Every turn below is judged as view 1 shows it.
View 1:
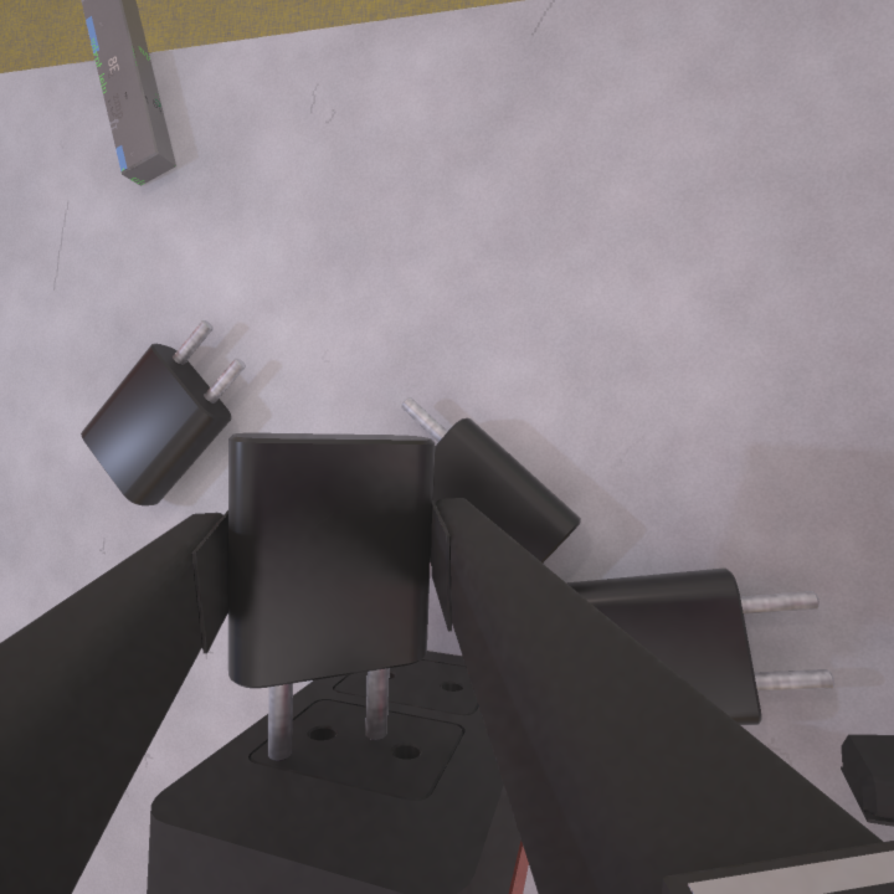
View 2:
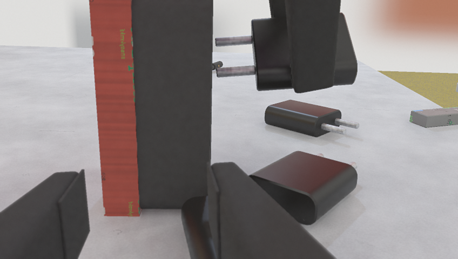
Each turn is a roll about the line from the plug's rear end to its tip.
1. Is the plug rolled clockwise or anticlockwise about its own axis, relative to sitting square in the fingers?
anticlockwise
